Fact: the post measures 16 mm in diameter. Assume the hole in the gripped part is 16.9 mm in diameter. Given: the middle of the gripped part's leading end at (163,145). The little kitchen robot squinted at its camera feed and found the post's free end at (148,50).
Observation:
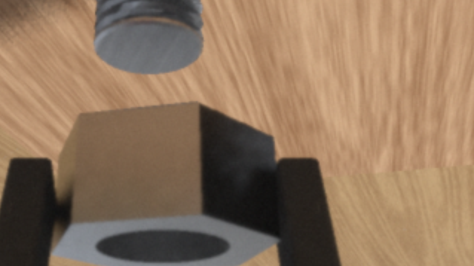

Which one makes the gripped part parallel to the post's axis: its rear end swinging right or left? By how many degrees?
0°
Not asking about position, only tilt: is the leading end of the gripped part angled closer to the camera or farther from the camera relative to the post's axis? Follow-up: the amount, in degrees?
0°
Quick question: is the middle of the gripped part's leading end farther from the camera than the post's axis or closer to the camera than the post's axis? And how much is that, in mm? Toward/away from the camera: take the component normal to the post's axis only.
1.8 mm farther
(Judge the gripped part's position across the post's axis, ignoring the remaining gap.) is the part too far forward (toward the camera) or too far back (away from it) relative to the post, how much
too far back, 1.8 mm
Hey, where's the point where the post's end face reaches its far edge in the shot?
(148,74)
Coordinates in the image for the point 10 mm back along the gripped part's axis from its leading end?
(163,219)
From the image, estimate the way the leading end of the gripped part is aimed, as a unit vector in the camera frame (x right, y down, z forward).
[-0.01, -0.87, 0.50]
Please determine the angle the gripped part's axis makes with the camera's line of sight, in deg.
69
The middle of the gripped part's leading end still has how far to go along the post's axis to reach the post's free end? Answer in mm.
13.3 mm
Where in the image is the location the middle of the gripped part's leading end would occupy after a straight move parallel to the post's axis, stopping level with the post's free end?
(163,57)
